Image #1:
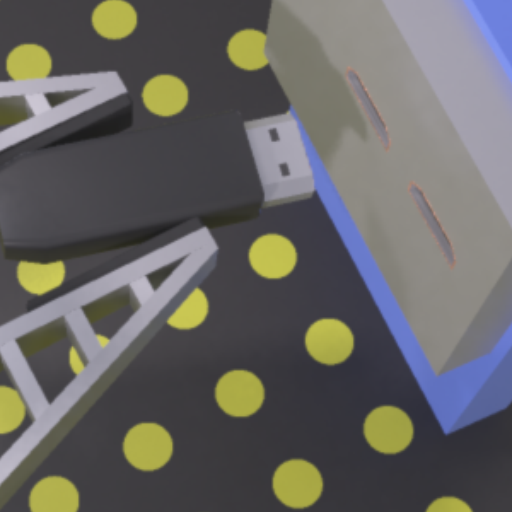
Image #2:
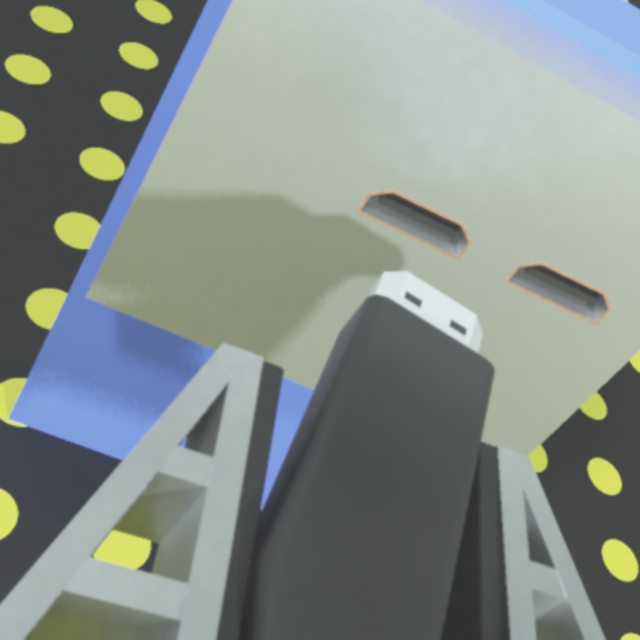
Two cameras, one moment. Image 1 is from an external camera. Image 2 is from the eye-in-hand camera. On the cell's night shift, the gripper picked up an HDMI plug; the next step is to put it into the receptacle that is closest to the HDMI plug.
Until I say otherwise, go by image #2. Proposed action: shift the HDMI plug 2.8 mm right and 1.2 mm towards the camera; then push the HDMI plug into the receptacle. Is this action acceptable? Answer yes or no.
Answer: No. That move goes the wrong way. Tilt the HDMI plug's rear end 8° right and 7° away from the camera, pivoting on its tip. Move the HDMI plug 2.8 mm left and 1.2 mm towards the camera. Then guide it straight in.
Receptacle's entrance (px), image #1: (368, 106)
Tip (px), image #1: (302, 152)
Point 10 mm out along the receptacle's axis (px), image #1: (313, 129)
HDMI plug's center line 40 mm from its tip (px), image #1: (60, 203)
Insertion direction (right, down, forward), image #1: [0.91, -0.39, 0.13]
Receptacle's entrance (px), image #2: (418, 221)
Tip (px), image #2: (432, 304)
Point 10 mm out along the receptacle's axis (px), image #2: (412, 274)
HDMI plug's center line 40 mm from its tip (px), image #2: (344, 581)
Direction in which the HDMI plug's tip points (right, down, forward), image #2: [0.15, -0.51, 0.85]
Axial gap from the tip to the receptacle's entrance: 13.5 mm
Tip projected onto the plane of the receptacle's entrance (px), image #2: (439, 231)
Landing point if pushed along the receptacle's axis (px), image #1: (377, 121)

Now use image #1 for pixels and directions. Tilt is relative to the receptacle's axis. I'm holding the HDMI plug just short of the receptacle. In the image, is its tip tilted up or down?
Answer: Down

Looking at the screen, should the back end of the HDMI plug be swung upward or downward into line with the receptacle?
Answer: downward
